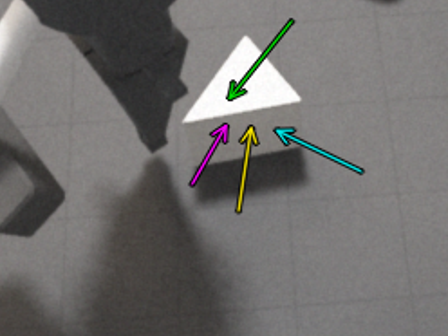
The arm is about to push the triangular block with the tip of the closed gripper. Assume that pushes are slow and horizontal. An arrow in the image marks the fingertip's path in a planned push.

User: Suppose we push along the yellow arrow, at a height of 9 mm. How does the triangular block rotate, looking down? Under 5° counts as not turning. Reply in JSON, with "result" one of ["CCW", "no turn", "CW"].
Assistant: {"result": "no turn"}
